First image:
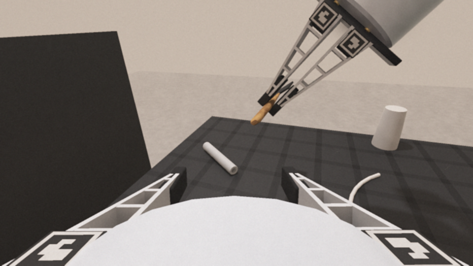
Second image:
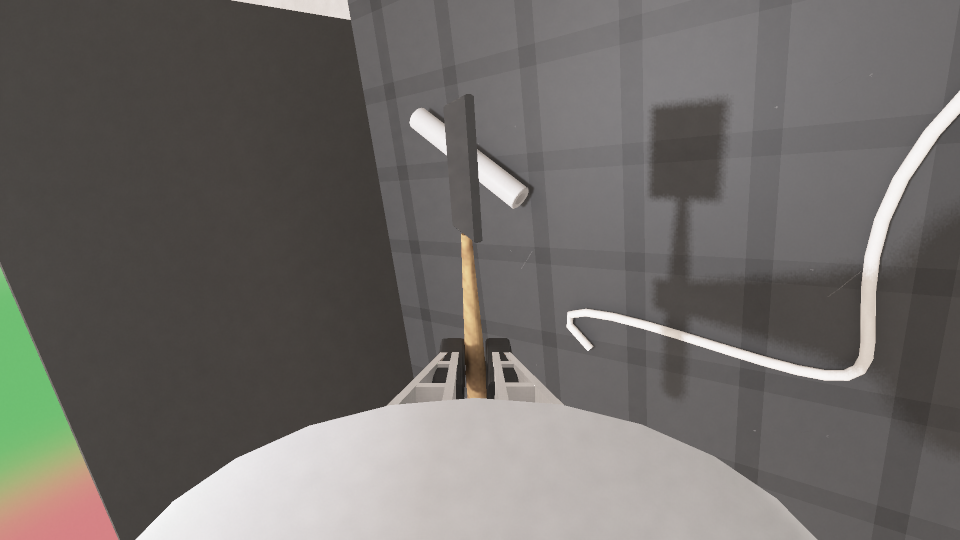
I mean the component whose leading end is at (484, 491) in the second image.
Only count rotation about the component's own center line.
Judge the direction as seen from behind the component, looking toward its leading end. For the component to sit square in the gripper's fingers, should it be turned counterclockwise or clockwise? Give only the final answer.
clockwise
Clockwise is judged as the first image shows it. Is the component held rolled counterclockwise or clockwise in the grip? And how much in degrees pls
15° clockwise
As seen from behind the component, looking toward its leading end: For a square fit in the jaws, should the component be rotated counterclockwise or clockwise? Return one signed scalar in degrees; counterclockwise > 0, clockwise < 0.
-15
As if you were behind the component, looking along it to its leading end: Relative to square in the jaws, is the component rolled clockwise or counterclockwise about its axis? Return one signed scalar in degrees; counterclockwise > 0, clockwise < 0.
+15
